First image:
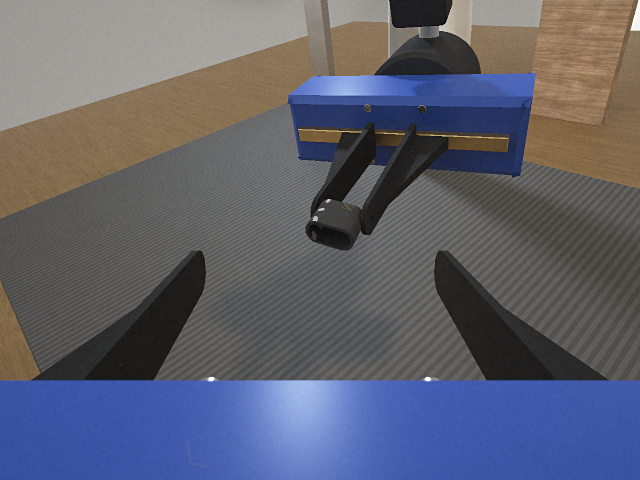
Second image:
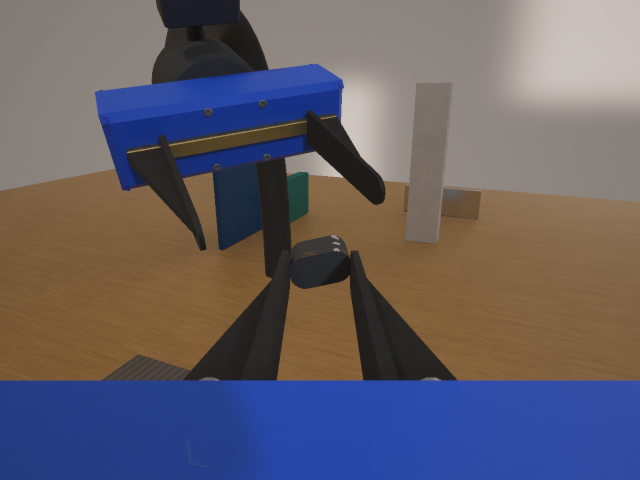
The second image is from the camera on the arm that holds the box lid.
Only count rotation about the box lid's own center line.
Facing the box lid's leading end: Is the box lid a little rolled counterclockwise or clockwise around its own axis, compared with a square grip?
Clockwise
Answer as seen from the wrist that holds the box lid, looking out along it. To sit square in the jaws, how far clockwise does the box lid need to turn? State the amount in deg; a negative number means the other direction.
12
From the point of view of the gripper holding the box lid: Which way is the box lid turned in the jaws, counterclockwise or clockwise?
Counterclockwise
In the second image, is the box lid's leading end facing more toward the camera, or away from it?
Away
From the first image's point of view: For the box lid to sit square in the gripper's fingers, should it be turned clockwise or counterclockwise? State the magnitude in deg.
12° counterclockwise
